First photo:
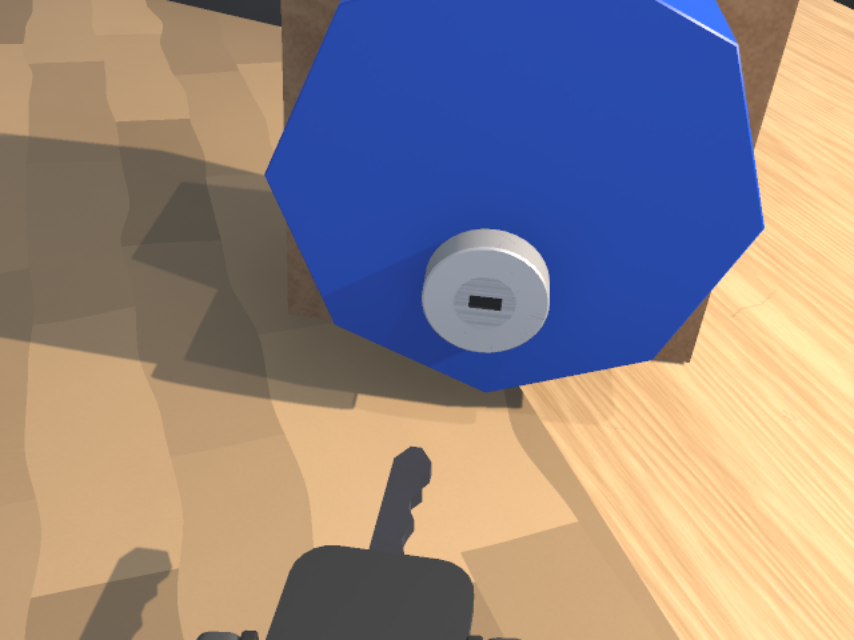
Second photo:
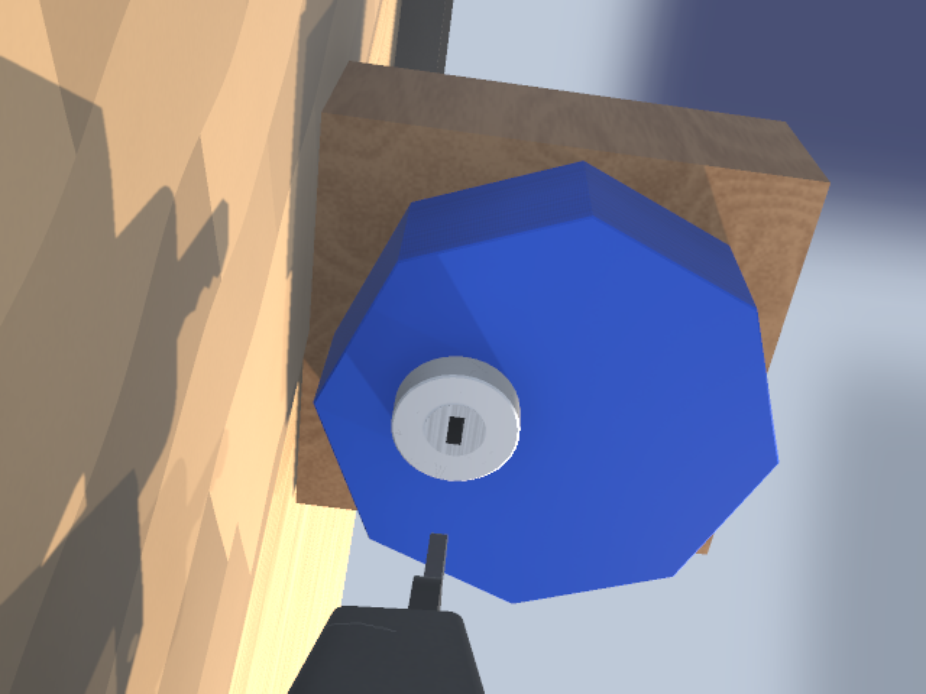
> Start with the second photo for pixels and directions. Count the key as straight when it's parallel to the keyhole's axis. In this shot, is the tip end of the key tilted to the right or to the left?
It's tilted to the right.

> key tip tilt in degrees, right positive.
2

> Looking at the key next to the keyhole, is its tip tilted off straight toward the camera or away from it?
Its tip is tilted off away from the camera.

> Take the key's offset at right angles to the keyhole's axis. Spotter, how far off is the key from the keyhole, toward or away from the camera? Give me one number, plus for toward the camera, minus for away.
+9.1 mm

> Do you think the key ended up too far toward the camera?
Yes

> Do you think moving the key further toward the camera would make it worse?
Yes

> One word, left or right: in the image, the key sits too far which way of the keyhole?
left
